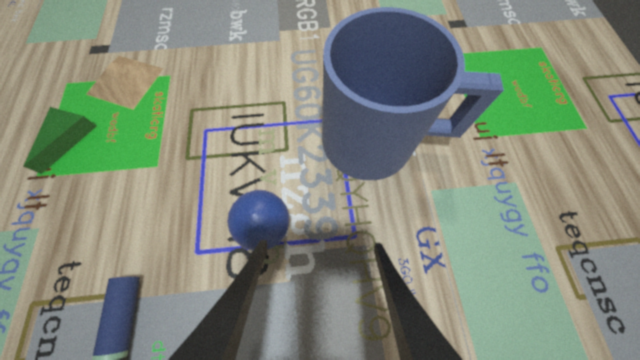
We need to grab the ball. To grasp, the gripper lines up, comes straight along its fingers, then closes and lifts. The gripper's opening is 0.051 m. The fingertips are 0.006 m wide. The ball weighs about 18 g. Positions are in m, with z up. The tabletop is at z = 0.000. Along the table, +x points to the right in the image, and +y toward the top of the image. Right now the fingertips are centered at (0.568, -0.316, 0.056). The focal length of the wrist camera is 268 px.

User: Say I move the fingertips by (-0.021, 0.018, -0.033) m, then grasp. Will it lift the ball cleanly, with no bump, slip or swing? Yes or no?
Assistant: No

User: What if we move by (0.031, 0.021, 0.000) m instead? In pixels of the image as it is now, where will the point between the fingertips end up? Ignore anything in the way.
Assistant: (381, 203)

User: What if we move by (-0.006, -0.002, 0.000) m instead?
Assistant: (307, 248)

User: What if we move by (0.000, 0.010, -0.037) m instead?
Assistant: (320, 237)

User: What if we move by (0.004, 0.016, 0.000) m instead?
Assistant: (329, 212)
